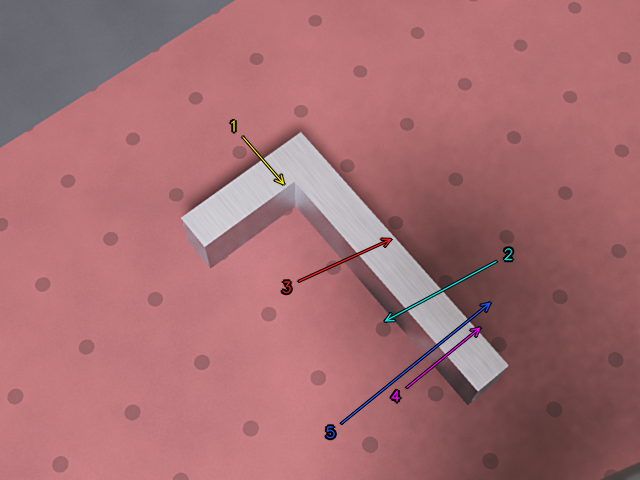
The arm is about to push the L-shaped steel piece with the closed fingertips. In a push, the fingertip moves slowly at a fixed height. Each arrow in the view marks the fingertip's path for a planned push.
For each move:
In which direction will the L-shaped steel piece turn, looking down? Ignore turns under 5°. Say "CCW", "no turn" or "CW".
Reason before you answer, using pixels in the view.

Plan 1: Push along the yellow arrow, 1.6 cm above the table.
Center of mass: (344, 251)
Path: (243, 137) to (283, 183)
Looking along the push, its line passes 0.1 cm right of the center of mass.
That leaves almost no lever to turn it.
Answer: no turn
